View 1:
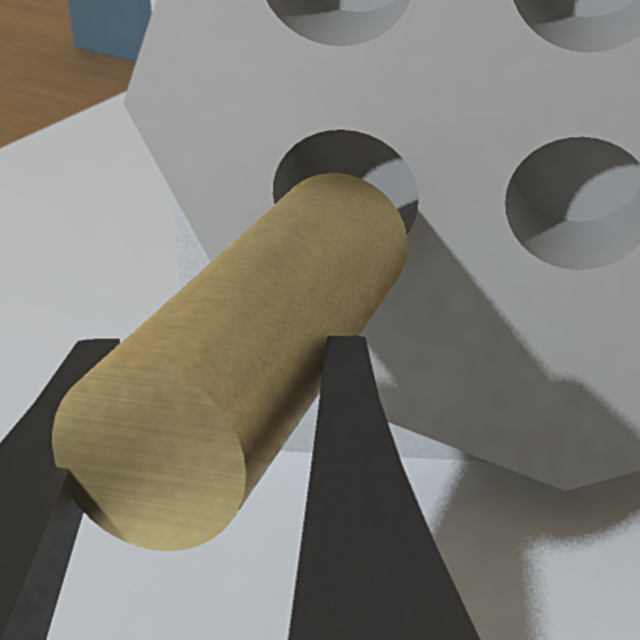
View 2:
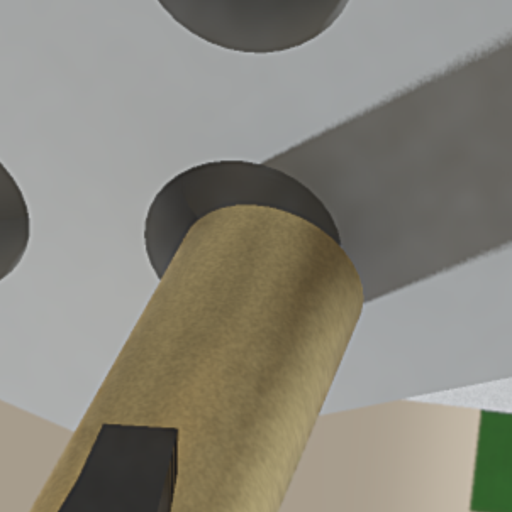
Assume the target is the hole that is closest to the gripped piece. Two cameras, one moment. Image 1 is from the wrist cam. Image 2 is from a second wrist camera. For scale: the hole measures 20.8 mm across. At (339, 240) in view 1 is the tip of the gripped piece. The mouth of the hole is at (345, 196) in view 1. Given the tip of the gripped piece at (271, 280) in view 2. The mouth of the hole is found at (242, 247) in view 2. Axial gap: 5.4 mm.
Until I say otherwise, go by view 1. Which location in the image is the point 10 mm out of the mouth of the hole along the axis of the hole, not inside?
(333, 230)
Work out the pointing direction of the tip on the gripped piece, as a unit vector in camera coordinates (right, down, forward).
[0.22, -0.26, 0.94]
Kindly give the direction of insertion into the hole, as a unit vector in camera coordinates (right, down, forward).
[0.08, -0.41, 0.91]
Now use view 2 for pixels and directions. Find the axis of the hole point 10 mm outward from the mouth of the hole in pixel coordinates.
(223, 301)
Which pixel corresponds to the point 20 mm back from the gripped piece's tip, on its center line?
(203, 420)
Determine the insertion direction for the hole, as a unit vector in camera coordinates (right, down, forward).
[0.09, -0.56, 0.82]
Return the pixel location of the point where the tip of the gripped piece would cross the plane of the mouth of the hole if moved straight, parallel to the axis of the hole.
(280, 251)
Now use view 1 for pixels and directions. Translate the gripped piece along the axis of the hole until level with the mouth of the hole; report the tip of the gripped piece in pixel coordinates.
(346, 221)
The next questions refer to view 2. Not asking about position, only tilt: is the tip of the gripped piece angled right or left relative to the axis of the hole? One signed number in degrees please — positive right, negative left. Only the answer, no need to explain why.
6
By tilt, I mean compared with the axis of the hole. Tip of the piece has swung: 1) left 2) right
2
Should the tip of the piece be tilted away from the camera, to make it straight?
Yes
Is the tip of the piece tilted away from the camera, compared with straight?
No
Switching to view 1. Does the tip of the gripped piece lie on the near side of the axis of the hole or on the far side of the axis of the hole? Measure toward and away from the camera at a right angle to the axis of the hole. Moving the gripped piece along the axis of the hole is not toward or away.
far side
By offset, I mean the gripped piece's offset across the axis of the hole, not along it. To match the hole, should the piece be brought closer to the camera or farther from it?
Closer
